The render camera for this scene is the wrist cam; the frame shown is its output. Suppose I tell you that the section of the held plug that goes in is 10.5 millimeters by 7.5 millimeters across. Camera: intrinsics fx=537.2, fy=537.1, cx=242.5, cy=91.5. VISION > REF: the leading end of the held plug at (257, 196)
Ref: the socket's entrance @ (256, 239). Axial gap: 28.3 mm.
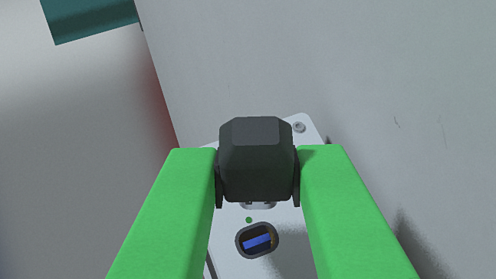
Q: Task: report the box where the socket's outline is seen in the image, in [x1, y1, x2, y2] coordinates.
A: [238, 225, 275, 255]

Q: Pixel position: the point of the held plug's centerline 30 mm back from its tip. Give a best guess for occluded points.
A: (255, 137)

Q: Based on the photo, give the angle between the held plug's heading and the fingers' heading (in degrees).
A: 46 degrees

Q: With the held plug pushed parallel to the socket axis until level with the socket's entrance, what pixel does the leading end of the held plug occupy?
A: (257, 236)

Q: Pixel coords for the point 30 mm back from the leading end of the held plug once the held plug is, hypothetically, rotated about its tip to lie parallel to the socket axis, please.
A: (258, 136)

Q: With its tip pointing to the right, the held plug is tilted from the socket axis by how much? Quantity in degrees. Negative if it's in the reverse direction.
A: 1

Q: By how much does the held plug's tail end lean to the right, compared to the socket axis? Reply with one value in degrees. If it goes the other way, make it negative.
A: -1

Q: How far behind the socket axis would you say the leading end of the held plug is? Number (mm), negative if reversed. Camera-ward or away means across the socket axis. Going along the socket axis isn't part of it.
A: 1.0

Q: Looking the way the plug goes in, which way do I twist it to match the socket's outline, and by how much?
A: Counterclockwise, 21°
